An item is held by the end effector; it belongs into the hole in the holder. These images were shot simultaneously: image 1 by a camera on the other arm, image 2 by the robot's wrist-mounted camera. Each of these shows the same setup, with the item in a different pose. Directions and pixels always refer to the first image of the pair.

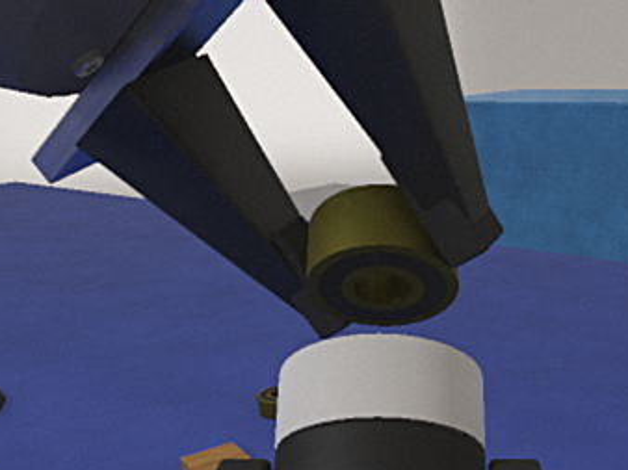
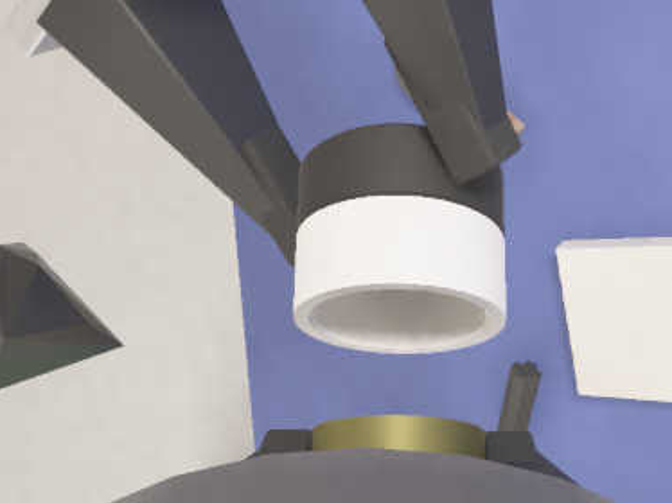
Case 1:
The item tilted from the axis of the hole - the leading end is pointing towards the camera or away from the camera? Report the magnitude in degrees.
0 degrees

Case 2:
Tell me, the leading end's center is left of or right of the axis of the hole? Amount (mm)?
0.0 mm

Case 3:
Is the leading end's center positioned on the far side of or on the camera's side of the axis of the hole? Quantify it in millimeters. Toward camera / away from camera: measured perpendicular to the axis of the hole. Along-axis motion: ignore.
0.0 mm

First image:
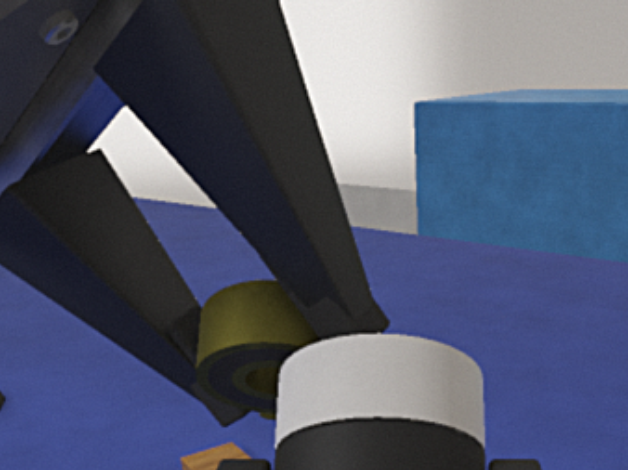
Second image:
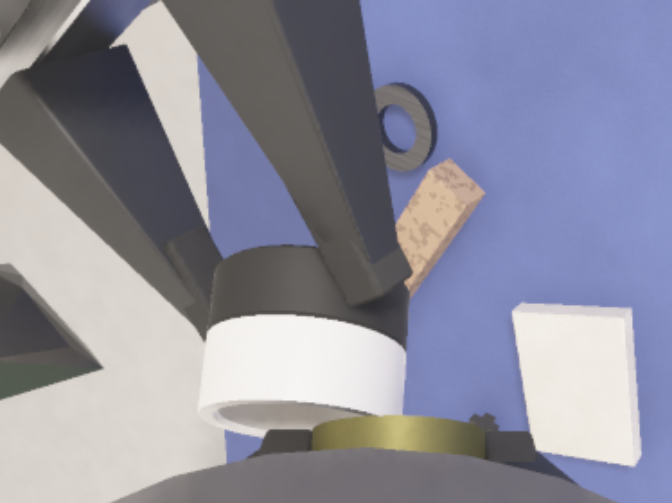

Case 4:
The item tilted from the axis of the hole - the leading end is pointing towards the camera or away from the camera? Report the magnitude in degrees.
towards, 3 degrees

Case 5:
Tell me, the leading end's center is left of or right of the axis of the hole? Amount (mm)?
left, 17.5 mm

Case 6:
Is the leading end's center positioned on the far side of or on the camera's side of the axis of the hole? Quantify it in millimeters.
far side, 6.9 mm

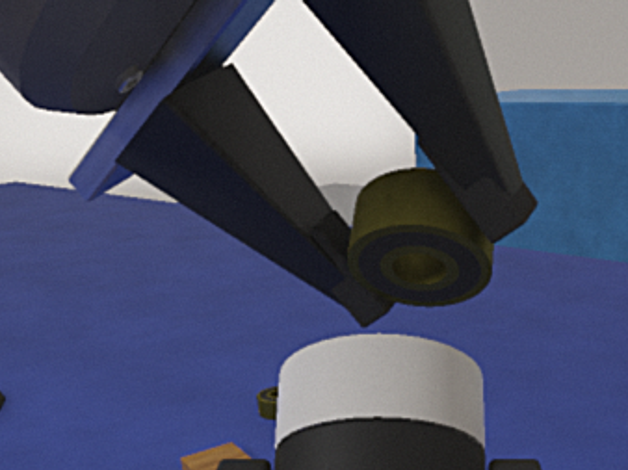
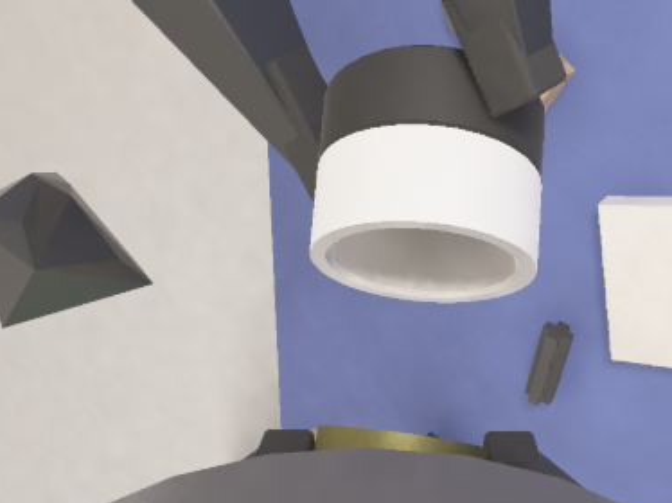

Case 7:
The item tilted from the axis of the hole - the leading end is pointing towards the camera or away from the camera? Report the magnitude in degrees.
0 degrees

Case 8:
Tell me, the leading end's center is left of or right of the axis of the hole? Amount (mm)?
right, 6.3 mm

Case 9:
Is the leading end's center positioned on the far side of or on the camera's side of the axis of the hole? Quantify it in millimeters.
far side, 4.1 mm
